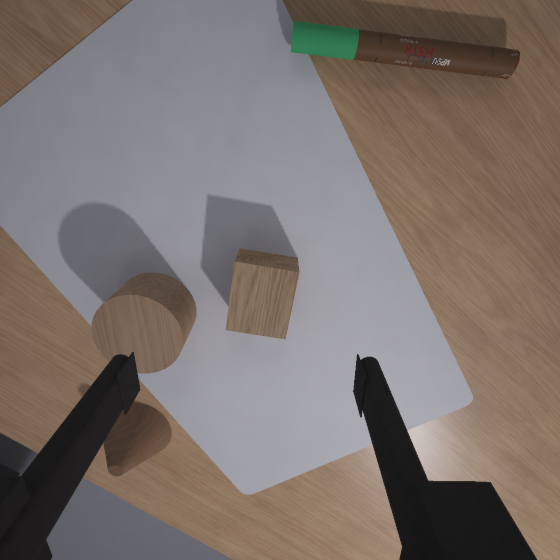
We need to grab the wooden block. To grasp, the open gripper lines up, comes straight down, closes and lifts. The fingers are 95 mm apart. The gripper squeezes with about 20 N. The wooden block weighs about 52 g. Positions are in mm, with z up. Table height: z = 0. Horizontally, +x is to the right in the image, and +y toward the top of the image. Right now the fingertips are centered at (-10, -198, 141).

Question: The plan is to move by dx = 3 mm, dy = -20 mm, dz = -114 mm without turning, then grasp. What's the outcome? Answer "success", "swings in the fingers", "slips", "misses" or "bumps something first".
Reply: success

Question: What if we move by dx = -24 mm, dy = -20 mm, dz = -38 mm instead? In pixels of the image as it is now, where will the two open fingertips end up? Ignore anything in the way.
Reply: (125, 358) and (295, 359)

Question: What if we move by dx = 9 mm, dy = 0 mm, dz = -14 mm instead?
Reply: (166, 353) and (367, 354)

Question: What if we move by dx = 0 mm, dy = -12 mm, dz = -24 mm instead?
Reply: (159, 362) and (344, 363)

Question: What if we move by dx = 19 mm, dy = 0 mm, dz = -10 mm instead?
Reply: (186, 357) and (391, 359)

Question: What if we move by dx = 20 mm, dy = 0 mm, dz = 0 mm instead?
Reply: (183, 371) and (401, 373)

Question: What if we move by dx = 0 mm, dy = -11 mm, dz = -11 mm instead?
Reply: (150, 375) and (349, 377)

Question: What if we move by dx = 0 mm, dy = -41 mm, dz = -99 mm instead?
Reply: (197, 334) and (325, 335)
